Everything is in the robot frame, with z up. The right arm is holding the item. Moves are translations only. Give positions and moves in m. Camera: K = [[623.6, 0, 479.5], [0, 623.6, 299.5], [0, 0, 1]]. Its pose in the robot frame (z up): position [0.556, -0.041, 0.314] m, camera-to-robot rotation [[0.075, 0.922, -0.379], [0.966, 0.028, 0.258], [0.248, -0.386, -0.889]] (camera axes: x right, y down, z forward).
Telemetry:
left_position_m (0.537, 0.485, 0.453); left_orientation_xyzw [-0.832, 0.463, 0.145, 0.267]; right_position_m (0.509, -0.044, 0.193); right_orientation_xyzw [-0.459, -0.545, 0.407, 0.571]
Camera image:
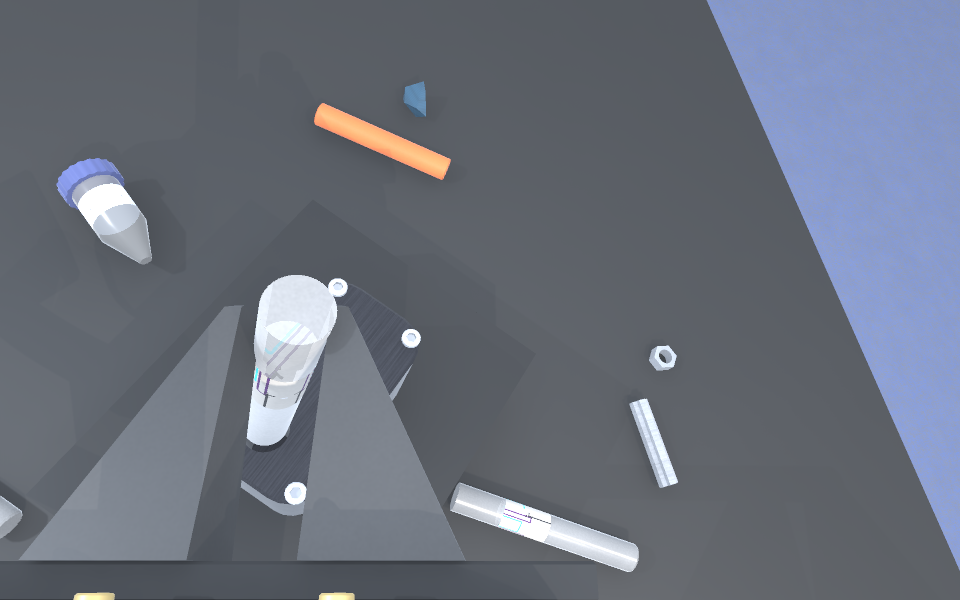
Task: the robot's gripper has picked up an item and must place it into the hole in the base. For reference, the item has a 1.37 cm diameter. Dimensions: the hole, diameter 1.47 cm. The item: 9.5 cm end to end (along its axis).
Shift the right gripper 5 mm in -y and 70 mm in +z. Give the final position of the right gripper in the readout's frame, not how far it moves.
(0.509, -0.049, 0.263)
